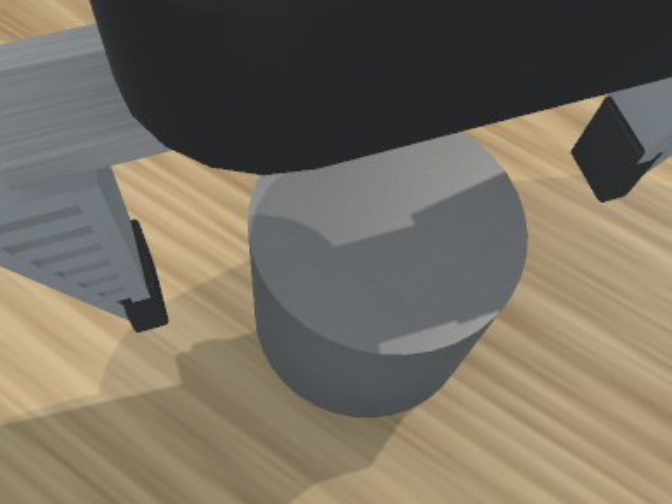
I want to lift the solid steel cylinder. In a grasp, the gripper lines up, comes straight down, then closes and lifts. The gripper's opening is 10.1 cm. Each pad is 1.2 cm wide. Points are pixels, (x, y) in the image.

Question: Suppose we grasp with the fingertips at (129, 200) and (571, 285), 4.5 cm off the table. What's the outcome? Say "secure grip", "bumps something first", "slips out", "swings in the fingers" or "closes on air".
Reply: secure grip
